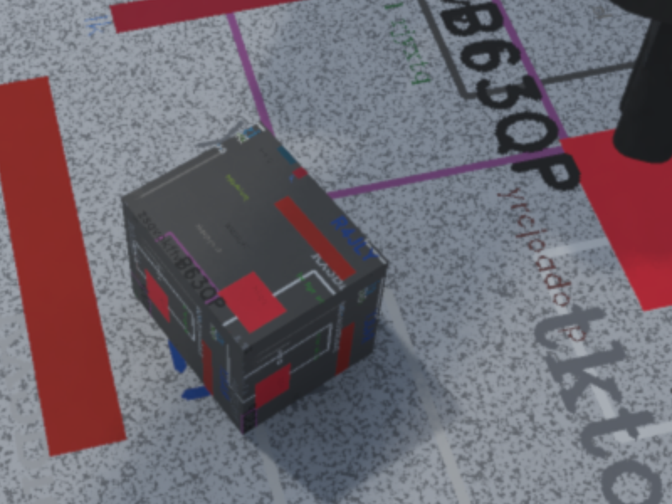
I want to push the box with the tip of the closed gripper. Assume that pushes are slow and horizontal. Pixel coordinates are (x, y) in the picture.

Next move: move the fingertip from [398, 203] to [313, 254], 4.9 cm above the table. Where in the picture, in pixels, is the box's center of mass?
[251, 278]

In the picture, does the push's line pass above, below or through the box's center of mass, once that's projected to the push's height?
Below it

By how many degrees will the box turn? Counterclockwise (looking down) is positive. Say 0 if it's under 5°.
-20
